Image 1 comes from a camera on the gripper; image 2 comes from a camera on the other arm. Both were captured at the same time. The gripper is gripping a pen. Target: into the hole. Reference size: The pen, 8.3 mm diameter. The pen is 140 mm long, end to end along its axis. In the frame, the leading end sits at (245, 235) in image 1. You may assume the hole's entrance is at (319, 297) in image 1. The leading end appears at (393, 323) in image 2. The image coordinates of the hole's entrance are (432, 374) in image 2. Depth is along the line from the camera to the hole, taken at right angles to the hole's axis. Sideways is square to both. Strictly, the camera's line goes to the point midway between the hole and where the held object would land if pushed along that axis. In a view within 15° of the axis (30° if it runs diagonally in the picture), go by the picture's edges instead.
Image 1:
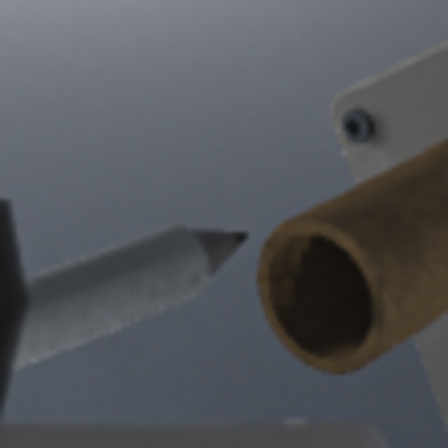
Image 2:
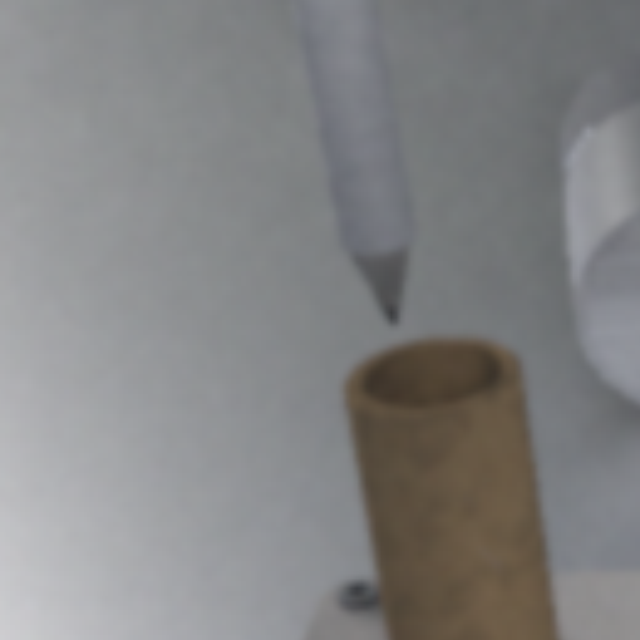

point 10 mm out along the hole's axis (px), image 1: (259, 329)
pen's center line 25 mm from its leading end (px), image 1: (74, 303)
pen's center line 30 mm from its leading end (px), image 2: (345, 60)
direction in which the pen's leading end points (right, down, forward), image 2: [0.07, 0.89, 0.45]
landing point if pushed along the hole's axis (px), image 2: (396, 336)
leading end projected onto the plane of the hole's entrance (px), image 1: (254, 231)
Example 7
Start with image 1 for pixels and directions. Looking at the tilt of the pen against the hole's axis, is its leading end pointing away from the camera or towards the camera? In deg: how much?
towards, 1.2°
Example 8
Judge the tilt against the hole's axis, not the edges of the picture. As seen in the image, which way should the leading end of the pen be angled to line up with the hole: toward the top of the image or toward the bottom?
top
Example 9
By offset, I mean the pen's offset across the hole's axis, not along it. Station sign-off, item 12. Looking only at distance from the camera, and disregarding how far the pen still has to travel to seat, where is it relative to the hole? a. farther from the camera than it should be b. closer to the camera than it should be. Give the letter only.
a
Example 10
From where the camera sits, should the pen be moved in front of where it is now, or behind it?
in front
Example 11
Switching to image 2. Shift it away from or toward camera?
Toward
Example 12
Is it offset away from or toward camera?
Away
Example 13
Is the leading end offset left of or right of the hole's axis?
left
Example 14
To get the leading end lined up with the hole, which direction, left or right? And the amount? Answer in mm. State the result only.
right, 3 mm
